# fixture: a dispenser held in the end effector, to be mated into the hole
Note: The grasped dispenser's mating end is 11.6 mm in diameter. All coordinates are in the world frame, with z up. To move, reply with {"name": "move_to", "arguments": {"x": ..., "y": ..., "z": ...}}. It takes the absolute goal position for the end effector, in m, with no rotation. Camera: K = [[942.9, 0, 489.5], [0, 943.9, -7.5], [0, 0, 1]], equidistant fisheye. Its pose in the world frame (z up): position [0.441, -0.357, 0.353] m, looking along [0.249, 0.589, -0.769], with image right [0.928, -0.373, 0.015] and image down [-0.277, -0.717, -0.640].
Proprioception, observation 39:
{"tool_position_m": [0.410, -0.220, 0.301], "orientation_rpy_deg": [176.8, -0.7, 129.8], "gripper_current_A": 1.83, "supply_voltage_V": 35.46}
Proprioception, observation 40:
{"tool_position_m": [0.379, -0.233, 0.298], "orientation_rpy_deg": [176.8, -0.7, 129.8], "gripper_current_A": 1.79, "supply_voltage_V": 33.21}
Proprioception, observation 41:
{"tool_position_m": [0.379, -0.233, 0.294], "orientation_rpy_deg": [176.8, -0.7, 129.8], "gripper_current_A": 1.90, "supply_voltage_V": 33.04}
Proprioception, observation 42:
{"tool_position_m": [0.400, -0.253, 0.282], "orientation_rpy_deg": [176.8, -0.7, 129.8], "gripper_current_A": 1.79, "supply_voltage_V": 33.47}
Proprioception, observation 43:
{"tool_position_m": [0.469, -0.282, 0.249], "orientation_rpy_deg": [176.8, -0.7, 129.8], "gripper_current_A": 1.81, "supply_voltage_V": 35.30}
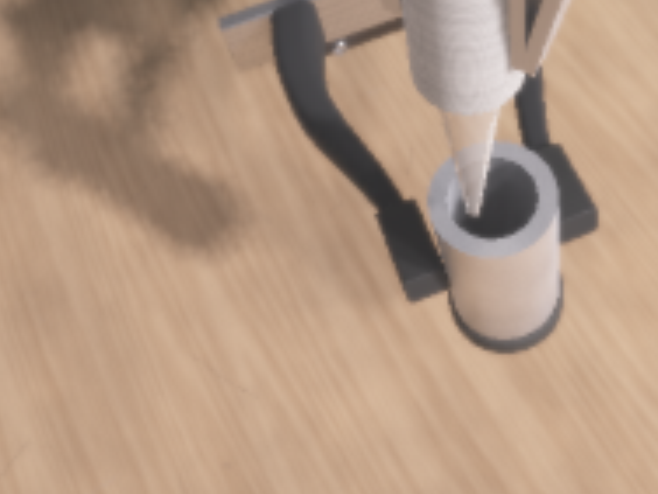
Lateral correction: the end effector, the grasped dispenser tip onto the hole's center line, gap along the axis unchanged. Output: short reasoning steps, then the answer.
Now at [0.469, -0.282, 0.249]
Move by [0.005, 0.004, 0.000]
x: 0.469 + 0.005 = 0.474
y: -0.282 + 0.004 = -0.278
z: 0.249 + 0.000 = 0.249
Answer: {"name": "move_to", "arguments": {"x": 0.474, "y": -0.278, "z": 0.249}}
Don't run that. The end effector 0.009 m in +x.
{"name": "move_to", "arguments": {"x": 0.478, "y": -0.282, "z": 0.249}}
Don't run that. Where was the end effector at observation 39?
[0.410, -0.220, 0.301]
